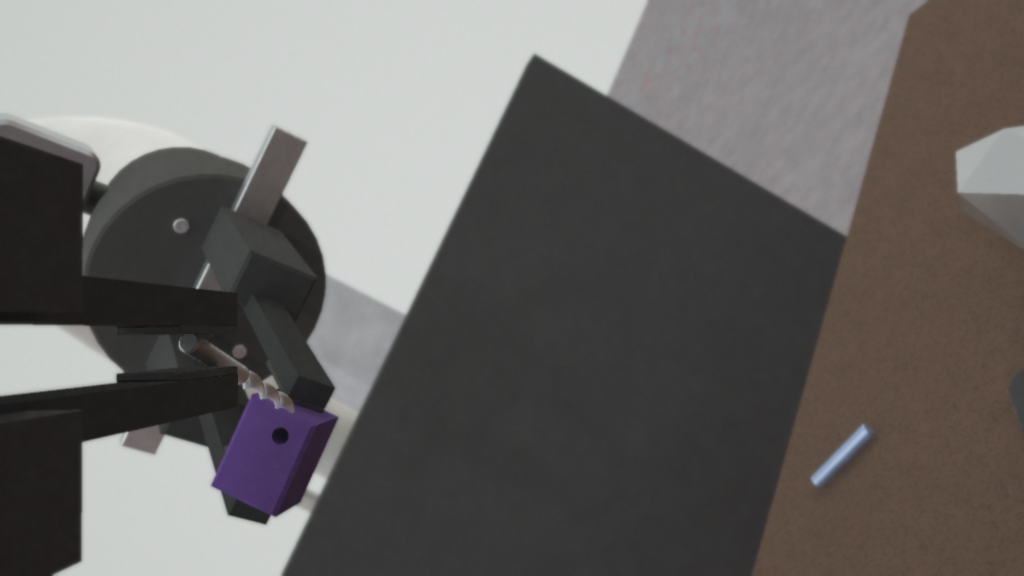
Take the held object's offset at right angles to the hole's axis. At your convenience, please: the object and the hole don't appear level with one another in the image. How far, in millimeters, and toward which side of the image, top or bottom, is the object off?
Toward the top, 5 mm
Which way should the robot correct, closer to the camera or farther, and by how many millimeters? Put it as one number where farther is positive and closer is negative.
+6 mm
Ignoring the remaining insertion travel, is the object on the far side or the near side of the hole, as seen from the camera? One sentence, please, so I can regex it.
It is on the near side.
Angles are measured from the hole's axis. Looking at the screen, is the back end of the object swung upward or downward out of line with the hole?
upward
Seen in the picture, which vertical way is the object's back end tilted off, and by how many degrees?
Up, 16°
